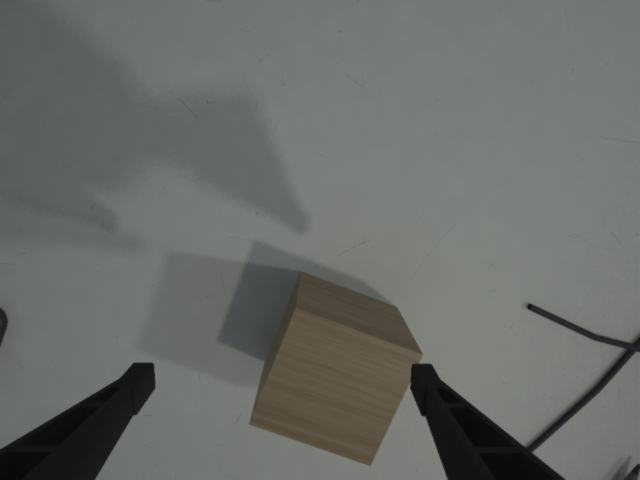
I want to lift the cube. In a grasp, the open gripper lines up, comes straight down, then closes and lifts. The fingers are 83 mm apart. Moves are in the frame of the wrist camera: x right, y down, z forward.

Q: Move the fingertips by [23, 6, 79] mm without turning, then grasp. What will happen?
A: It's held firmly, and lifts cleanly.

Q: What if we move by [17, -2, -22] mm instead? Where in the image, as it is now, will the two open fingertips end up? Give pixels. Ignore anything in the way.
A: [186, 395] and [490, 396]

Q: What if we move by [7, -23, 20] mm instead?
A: [194, 296] and [416, 297]

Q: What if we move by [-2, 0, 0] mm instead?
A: [149, 375] and [404, 376]

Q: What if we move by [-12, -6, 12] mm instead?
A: [134, 347] and [369, 348]

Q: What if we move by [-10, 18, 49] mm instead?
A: [177, 380] and [365, 381]

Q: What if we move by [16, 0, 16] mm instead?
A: [217, 361] and [444, 362]

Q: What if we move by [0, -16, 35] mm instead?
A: [188, 309] and [392, 310]
